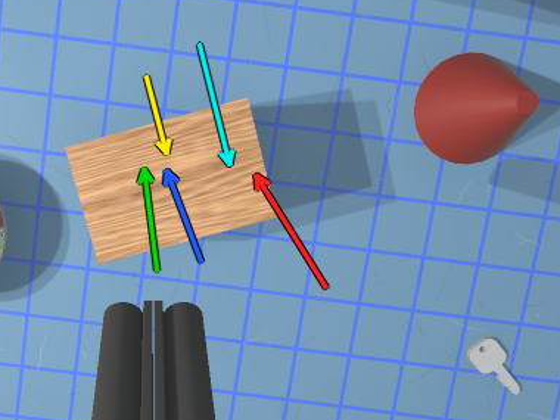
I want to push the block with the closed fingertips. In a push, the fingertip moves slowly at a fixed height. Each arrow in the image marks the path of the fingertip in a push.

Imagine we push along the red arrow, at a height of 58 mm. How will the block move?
It slides, and turns counterclockwise by about 25° (seen from above).

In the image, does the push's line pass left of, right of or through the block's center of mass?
Right of it

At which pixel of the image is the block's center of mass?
(169, 178)

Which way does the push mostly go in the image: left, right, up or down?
up

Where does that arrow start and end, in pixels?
From (325, 287) to (256, 175)
